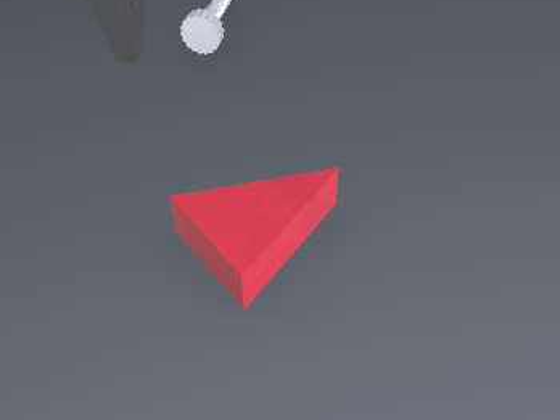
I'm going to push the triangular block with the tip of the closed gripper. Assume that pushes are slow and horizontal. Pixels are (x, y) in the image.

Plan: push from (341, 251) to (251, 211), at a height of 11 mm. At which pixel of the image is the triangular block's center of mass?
(252, 229)

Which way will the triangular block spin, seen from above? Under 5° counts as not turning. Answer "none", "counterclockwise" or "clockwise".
counterclockwise
